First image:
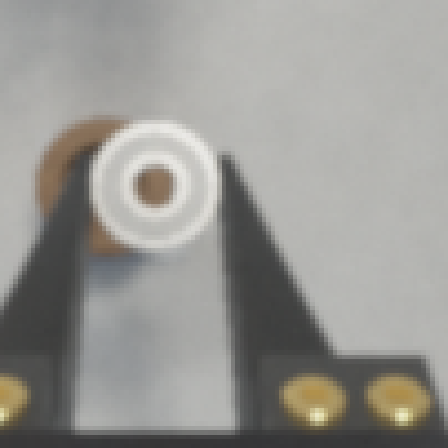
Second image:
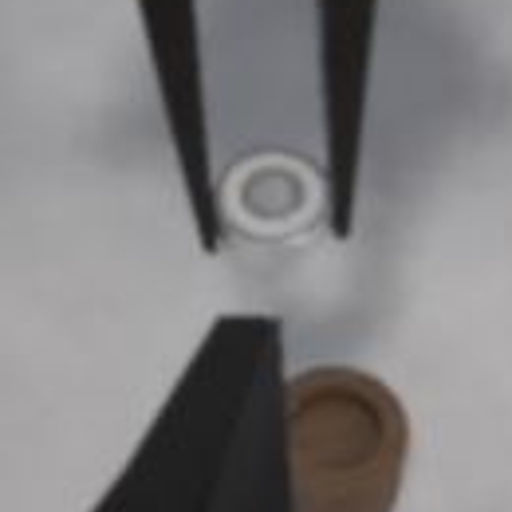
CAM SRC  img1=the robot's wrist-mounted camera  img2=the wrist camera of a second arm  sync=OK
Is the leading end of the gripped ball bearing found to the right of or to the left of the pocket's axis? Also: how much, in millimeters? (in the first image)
12.3 mm right
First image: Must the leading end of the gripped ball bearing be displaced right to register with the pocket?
No
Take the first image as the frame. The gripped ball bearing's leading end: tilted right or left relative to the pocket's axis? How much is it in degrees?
0°
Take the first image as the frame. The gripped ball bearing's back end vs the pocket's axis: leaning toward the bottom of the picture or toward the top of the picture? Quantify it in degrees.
2° up
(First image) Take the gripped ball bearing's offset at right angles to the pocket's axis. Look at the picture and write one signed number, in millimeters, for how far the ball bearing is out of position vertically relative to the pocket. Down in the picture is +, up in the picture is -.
+6.7 mm
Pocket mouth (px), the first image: (103, 185)
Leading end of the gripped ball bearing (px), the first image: (155, 190)
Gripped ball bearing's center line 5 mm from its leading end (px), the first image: (155, 187)
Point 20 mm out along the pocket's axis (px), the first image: (98, 178)
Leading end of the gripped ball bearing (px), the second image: (273, 218)
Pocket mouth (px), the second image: (336, 429)
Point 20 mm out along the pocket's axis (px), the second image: (339, 386)
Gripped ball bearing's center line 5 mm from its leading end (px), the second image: (273, 202)
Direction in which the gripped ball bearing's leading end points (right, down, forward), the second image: [-0.11, 0.47, 0.88]
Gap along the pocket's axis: 71.9 mm
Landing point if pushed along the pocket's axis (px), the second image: (276, 409)
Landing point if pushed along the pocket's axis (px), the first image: (156, 214)
